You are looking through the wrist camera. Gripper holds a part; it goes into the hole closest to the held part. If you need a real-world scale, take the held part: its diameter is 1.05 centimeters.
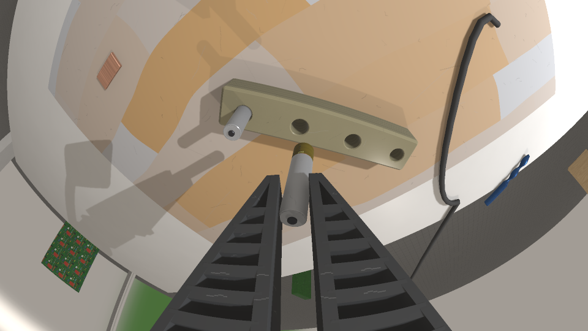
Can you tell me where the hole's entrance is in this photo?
[299, 127]
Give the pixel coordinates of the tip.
[303, 150]
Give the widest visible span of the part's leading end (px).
19
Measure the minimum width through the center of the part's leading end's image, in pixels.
16
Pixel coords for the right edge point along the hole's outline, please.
[308, 127]
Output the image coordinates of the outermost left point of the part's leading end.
[294, 149]
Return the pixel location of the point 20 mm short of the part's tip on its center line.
[299, 176]
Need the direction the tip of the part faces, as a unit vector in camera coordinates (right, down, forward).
[0.13, -0.63, 0.77]
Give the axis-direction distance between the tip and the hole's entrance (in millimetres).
31.9
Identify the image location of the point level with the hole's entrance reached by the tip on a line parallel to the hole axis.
[304, 123]
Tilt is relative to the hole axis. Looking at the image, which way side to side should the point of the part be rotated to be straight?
Left
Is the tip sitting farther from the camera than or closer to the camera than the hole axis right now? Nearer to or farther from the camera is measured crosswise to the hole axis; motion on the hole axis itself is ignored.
closer
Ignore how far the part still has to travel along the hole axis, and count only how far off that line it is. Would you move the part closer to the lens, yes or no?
No
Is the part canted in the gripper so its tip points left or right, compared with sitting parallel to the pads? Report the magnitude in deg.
8° right
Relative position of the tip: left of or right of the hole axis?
right
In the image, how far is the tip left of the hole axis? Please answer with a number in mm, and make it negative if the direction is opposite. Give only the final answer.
-2.9
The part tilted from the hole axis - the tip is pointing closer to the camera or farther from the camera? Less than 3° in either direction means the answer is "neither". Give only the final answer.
neither
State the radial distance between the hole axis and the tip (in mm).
4.1
